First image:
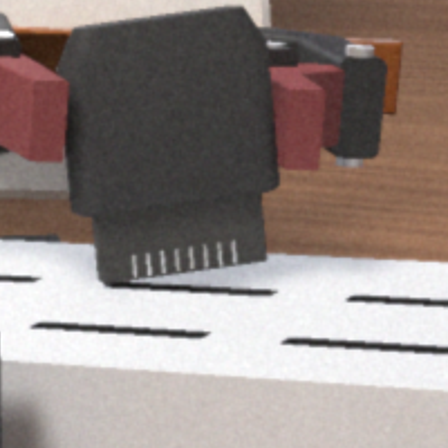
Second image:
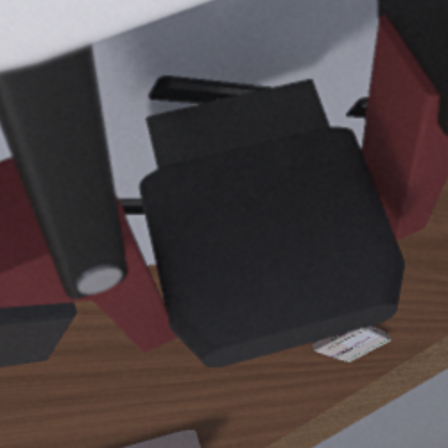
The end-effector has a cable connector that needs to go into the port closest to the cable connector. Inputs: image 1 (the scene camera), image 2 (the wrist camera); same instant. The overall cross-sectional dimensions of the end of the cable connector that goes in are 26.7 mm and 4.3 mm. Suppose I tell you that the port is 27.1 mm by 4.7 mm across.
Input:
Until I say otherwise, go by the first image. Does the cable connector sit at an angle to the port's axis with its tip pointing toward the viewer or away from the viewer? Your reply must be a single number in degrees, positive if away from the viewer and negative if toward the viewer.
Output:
-2.0
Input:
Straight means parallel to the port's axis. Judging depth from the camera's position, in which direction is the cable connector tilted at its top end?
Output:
Away from the camera's position
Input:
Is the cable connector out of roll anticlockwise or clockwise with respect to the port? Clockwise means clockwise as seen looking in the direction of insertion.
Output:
anticlockwise
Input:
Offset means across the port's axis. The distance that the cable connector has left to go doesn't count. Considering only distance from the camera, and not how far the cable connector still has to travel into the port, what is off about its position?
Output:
It is too far from the camera
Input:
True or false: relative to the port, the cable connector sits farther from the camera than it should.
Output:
True
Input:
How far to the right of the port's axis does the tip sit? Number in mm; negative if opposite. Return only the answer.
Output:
-1.2
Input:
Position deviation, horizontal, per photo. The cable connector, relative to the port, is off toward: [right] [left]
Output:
Left
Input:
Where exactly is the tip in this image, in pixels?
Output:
[182, 271]
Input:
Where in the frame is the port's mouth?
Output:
[190, 289]
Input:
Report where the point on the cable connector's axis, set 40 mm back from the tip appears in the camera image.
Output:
[158, 19]
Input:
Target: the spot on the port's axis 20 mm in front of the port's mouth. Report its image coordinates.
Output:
[189, 164]
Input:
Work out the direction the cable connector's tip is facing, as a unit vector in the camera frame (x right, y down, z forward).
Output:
[0.13, 0.97, 0.22]
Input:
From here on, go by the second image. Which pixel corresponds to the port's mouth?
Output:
[231, 94]
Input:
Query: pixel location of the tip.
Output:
[231, 104]
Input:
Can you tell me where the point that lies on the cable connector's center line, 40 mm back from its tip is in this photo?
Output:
[301, 333]
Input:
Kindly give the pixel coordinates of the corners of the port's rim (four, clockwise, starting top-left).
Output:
[161, 76], [305, 92], [291, 110], [149, 97]
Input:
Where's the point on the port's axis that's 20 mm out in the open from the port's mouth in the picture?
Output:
[273, 198]
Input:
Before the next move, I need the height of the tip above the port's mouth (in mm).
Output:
2.7 mm
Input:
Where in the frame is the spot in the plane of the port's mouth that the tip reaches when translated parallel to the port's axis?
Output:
[225, 91]
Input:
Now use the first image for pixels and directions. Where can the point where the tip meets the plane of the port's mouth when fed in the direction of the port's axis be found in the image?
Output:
[182, 287]
